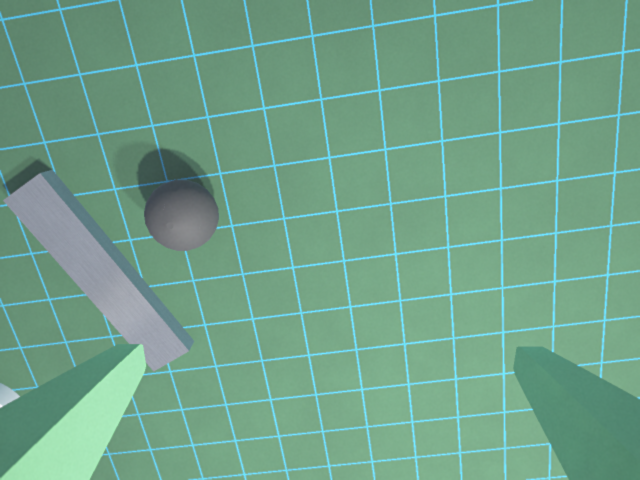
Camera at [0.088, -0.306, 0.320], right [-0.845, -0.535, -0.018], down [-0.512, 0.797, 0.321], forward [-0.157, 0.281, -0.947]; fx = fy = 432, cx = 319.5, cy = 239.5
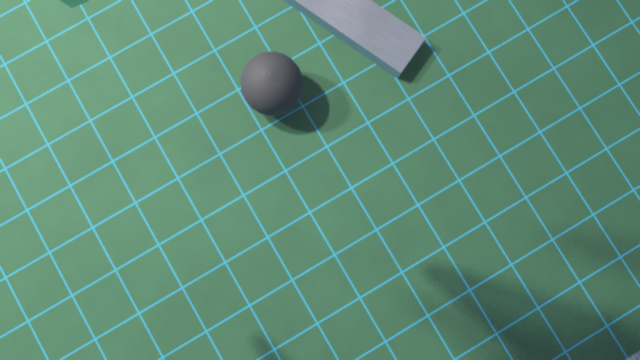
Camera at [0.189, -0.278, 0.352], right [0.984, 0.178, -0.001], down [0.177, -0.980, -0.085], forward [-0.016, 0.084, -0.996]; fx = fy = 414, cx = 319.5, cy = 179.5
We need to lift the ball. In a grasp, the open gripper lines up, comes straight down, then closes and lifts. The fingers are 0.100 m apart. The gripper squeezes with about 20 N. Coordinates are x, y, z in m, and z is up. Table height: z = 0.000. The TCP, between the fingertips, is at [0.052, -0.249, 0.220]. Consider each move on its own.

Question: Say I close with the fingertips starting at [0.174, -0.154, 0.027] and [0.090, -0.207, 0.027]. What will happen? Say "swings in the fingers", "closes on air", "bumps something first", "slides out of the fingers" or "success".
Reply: success

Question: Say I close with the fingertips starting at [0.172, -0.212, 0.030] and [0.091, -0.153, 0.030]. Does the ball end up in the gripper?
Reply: Yes.

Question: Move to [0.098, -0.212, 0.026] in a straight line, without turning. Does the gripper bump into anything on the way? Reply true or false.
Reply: true
